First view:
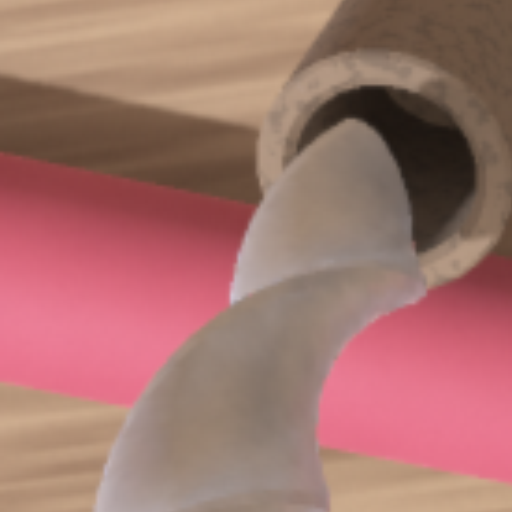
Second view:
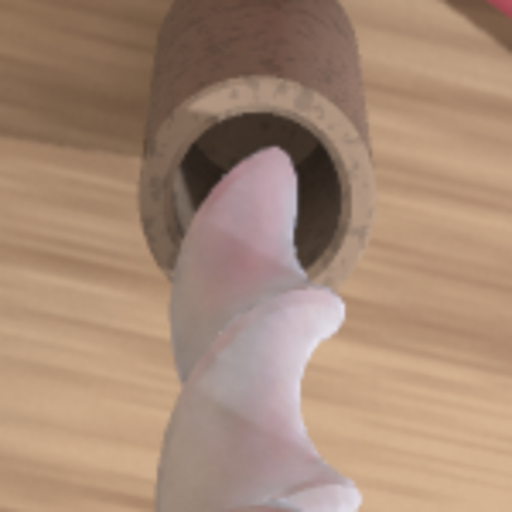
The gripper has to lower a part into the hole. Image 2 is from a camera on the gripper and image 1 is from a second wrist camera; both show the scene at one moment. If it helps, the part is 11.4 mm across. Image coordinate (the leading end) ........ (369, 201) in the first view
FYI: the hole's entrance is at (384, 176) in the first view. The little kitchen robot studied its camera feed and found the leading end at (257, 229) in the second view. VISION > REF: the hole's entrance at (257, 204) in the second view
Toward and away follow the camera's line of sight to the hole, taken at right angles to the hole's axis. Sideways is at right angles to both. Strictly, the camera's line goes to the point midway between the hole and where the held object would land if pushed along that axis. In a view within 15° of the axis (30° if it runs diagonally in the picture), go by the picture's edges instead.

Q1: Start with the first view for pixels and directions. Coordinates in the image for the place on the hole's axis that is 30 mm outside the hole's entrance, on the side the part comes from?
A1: (281, 369)
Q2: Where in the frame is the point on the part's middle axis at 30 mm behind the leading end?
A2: (260, 405)
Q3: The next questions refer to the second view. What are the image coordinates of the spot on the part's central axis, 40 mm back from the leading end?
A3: (258, 463)
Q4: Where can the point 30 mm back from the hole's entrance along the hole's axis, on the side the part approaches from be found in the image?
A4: (258, 362)
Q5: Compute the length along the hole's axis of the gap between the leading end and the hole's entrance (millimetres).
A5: 4.9 mm
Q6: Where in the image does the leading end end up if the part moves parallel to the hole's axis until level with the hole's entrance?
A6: (257, 206)
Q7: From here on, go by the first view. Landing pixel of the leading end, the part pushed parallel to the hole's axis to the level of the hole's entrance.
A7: (384, 173)
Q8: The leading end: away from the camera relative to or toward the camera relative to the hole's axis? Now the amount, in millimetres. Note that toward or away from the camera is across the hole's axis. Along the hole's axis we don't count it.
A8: toward, 0.1 mm
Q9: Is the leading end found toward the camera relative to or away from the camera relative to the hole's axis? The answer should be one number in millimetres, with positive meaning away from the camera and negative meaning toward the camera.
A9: -0.1
